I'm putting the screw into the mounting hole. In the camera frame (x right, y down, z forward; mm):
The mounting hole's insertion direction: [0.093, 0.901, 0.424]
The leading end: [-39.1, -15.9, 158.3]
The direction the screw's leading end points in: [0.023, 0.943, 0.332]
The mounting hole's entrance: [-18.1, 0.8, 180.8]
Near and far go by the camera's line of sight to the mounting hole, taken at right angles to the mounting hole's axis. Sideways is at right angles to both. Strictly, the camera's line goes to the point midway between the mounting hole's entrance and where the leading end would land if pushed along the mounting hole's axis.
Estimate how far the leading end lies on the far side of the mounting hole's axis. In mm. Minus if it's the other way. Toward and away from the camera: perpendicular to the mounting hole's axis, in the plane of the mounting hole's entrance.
-8.9

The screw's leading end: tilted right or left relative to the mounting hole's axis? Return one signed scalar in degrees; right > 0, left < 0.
-5.1

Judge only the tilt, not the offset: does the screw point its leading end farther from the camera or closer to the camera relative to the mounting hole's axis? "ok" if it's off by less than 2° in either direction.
Closer

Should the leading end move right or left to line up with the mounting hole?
Right
